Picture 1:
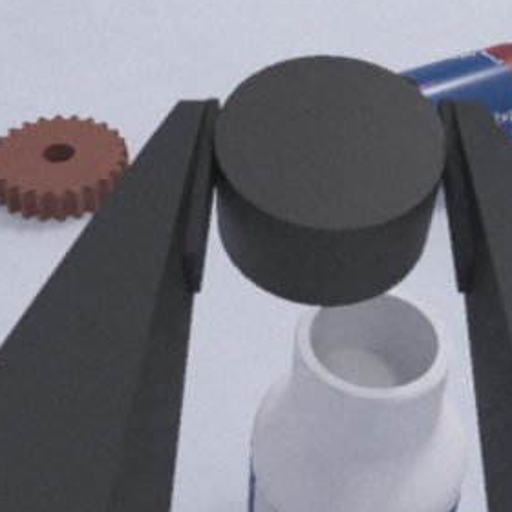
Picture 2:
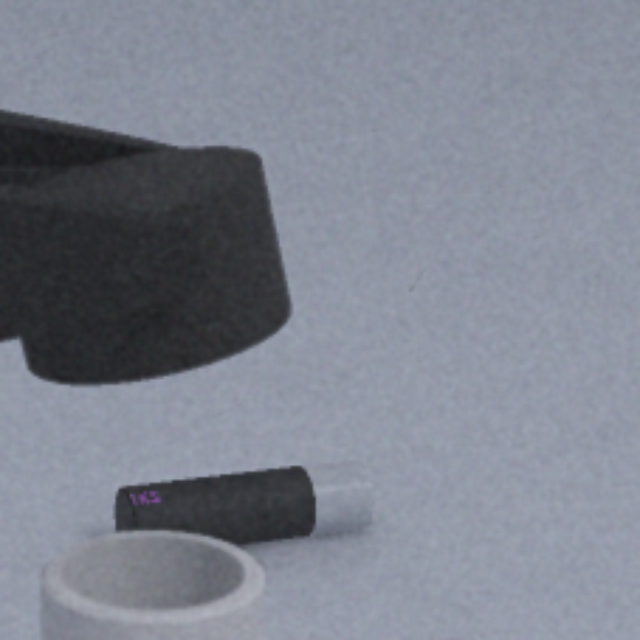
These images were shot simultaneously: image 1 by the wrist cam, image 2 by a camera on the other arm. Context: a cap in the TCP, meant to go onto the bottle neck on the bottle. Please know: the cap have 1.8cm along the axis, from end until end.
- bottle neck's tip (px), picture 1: (373, 337)
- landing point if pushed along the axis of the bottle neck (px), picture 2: (158, 538)
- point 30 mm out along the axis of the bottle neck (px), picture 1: (394, 194)
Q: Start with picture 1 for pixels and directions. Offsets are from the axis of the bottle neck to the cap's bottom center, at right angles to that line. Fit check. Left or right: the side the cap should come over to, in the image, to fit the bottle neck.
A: Right
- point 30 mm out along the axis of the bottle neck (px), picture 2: (155, 326)
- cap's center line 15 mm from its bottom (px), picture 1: (329, 150)
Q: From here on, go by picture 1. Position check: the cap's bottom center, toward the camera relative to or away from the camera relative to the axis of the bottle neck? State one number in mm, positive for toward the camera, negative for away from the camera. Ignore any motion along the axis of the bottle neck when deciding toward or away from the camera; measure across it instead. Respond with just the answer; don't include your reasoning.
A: 1.4
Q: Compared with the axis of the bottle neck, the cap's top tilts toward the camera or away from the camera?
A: toward
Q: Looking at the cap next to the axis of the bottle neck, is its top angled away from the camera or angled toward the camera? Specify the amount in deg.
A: toward, 12.7°
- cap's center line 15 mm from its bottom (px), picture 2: (131, 213)
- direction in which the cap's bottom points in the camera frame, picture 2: [0.19, 0.91, 0.37]
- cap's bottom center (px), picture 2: (159, 337)
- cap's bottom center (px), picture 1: (323, 217)
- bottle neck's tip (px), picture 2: (153, 572)
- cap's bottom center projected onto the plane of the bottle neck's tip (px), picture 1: (312, 336)
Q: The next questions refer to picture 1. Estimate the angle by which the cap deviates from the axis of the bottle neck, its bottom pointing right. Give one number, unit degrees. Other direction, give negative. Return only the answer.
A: -0.9
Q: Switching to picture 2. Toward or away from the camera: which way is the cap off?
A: Away from the camera
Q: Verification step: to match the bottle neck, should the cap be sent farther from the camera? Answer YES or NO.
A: NO
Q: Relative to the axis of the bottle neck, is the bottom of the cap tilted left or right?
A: right
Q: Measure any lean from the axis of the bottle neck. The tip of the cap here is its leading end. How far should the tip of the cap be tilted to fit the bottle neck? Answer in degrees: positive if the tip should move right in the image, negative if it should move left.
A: -12.6°
